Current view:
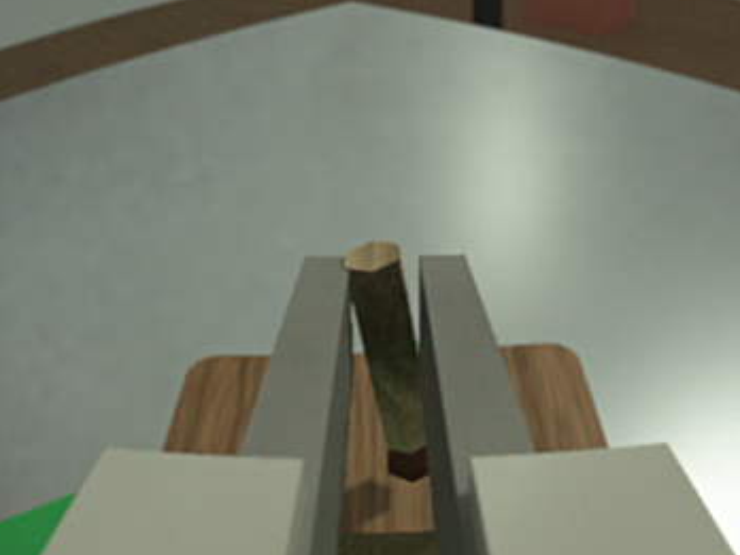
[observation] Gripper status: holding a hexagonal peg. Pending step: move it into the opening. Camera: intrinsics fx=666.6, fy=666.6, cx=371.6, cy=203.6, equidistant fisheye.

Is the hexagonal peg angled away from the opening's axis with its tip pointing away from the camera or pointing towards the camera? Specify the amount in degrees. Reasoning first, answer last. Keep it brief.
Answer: If it were straight, the hexagonal peg would be seen about 41° from end-on
It's seen about 46° from end-on
Its back end leans 46 - 41 = 5° away from the camera, so its tip points towards the camera
Answer: 5 degrees towards

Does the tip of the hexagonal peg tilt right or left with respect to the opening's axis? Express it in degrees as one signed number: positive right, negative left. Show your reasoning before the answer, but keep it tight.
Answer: Tip at (409, 435)
30 mm back along its center line: (385, 321)
If it were straight, that would be at (405, 327)
The difference has a component of 20.0 px left
At about 5.42 px/mm, that's 20.0 / 5.42 = 3.7 mm
Its back end leans asin(3.7 / 30) = 7° that way, so its tip points right
Answer: 7

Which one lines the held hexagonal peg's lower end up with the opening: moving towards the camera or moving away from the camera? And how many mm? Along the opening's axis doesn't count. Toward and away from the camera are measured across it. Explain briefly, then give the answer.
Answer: Tip at (409, 435), opening at (411, 460)
Gap along the axis ≈ 13.3 mm
Pushed straight in, it lands at (410, 473)
Its miss has a component of 12.9 px towards the camera
Scale that way ≈ 3.37 px/mm
Offset = 12.9 / 3.37 = 3.8 mm
Answer: 3.8 mm away
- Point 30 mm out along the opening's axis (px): (407, 366)
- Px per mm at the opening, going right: 4.4
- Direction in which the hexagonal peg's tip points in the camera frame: [0.18, 0.90, 0.40]
